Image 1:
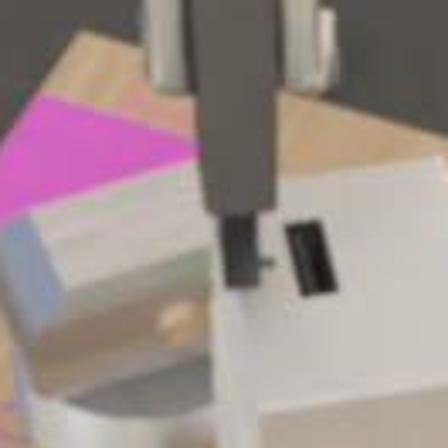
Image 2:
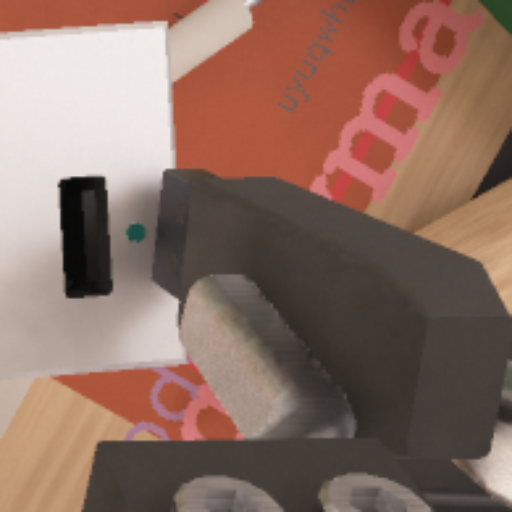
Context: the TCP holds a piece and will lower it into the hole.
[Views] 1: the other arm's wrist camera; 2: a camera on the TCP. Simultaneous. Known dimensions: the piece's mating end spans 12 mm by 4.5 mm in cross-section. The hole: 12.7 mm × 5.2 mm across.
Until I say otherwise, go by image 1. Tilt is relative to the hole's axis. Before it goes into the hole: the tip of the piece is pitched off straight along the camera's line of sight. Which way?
Toward the lens

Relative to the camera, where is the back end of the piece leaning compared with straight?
Away from the camera

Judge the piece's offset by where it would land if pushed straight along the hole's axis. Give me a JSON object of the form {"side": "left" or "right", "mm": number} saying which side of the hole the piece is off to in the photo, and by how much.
{"side": "left", "mm": 9.0}

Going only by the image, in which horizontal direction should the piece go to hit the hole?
Rightward

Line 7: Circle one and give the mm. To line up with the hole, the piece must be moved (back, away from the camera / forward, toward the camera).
Back, away from the camera, 2.0 mm

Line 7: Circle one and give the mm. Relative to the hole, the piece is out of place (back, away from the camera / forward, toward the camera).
Forward, toward the camera, 2.0 mm

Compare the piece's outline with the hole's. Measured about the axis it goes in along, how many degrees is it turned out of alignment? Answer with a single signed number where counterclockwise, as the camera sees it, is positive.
-4 degrees

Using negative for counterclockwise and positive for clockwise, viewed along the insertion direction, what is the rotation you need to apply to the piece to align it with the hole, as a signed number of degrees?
-4°
